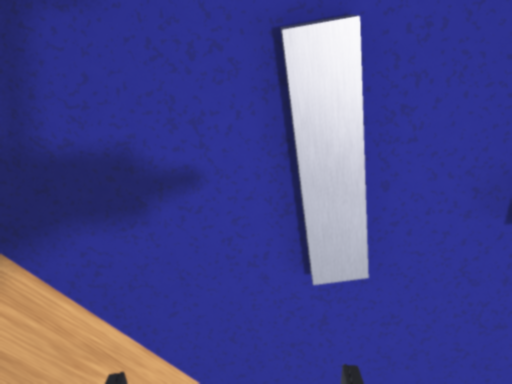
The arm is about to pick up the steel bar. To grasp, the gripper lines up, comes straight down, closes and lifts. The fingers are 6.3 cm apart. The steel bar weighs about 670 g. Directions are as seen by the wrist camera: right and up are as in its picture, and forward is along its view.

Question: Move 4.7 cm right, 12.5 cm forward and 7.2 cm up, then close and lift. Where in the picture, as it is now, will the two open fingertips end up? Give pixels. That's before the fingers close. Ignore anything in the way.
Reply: (270, 165) and (373, 161)

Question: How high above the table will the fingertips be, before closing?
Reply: 0.6 cm

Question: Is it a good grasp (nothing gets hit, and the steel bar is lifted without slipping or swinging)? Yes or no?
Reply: Yes

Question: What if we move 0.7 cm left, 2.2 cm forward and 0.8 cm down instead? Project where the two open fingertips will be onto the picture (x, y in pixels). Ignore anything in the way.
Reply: (127, 374) and (307, 368)

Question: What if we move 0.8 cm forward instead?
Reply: (135, 368) and (335, 361)

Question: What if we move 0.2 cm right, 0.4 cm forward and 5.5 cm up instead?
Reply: (138, 192) and (345, 184)

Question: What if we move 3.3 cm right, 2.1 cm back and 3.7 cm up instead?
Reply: (235, 269) and (497, 259)
